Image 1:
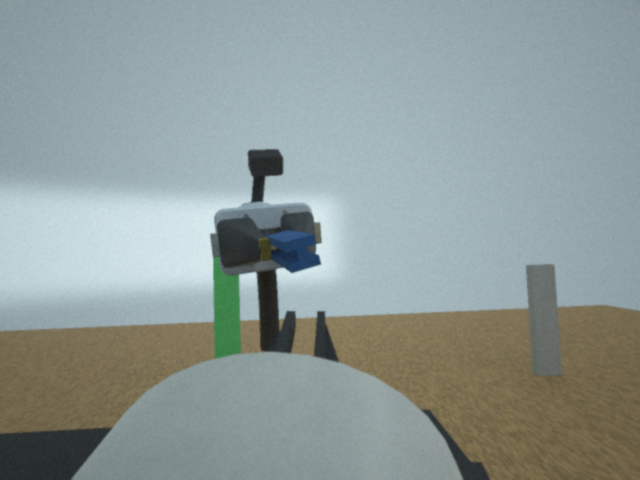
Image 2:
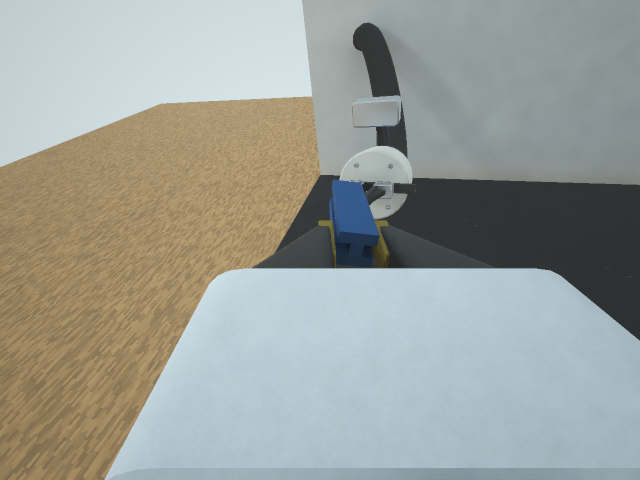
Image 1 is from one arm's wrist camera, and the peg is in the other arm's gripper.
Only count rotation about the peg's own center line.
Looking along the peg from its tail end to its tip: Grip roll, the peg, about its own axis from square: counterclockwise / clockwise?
clockwise
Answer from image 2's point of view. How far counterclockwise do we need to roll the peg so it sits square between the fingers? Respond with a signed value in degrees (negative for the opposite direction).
8
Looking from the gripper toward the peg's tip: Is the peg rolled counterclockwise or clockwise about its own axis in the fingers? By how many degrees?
clockwise, 8°
